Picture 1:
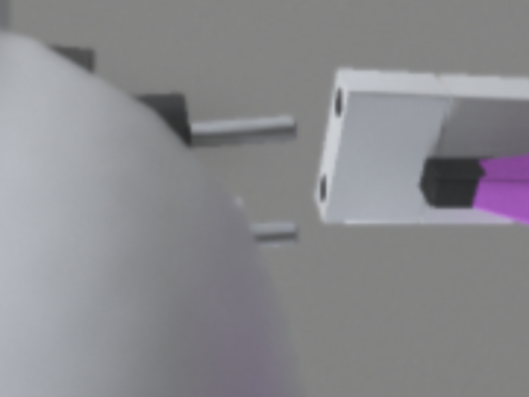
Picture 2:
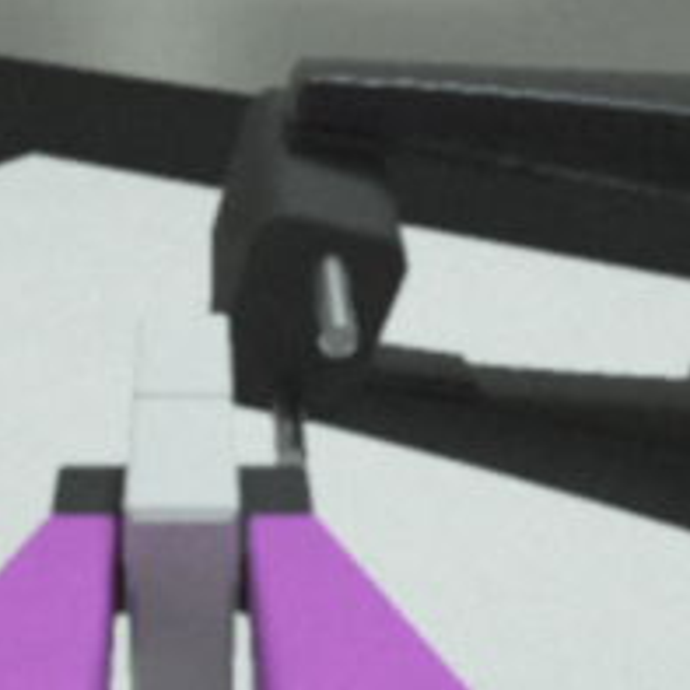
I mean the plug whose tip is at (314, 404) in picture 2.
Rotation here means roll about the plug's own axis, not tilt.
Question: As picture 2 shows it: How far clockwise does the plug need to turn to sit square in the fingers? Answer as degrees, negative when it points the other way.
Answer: -5
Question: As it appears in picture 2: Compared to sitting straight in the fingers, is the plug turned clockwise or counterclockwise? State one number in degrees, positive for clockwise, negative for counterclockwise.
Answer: 5
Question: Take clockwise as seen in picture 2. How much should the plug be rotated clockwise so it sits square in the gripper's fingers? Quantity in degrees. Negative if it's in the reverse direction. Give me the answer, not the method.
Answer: -5
